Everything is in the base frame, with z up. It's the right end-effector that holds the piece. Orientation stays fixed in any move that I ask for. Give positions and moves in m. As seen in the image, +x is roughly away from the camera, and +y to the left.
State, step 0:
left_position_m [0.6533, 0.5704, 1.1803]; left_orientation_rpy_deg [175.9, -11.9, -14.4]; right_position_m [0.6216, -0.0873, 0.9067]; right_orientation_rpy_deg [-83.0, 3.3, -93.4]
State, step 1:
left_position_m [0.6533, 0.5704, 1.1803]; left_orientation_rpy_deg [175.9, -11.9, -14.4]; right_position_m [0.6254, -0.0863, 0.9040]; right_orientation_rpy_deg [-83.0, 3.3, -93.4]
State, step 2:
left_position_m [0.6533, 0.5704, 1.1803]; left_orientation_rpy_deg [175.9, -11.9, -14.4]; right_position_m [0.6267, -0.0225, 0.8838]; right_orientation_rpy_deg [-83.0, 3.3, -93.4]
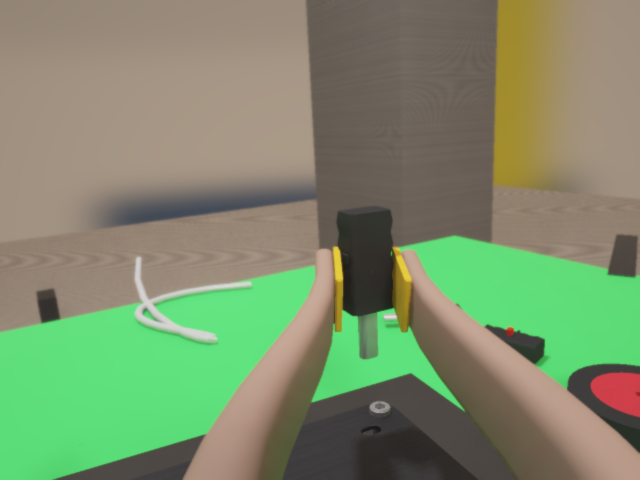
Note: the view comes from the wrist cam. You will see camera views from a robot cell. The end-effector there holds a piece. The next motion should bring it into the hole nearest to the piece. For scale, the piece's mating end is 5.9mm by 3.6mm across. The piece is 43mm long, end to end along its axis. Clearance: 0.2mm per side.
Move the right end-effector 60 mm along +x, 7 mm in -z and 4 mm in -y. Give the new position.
[0.6867, -0.0265, 0.8768]
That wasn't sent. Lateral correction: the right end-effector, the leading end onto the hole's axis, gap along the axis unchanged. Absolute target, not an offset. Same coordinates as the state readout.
[0.6266, -0.0225, 0.8838]
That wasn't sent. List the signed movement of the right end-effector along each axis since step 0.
[0.0051, 0.0648, -0.0229]
